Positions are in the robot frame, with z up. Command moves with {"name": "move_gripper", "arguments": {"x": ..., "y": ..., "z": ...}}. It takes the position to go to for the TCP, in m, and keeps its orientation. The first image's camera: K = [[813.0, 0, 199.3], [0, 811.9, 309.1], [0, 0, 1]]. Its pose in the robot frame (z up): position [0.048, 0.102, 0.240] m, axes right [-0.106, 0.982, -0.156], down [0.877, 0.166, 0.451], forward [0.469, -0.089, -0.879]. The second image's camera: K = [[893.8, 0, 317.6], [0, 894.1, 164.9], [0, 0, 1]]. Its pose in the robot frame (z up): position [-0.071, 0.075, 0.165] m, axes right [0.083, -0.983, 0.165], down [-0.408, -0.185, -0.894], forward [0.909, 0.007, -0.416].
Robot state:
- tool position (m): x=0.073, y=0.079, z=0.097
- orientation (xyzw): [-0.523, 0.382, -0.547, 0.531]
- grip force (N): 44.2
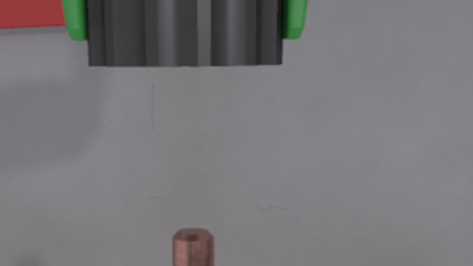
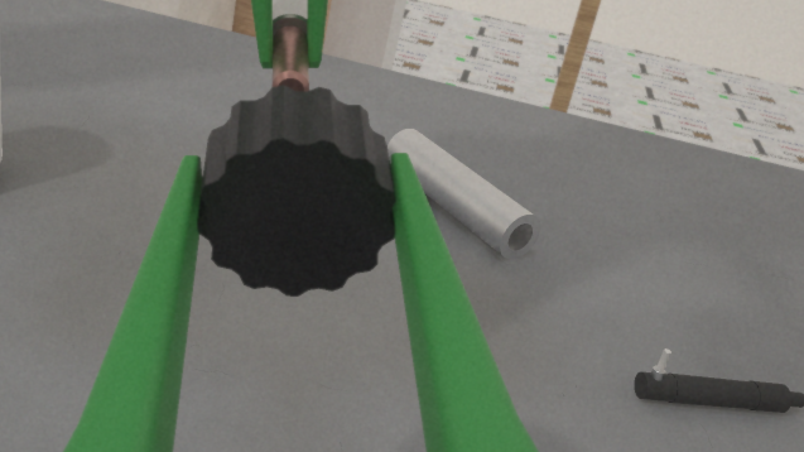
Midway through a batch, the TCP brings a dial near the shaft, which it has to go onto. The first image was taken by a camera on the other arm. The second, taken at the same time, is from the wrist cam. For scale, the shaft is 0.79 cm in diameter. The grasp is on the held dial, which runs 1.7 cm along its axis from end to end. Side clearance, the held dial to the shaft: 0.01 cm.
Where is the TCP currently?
x=0.073, y=0.079, z=0.097
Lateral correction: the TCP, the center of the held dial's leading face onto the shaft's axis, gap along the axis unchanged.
{"name": "move_gripper", "arguments": {"x": 0.073, "y": 0.080, "z": 0.096}}
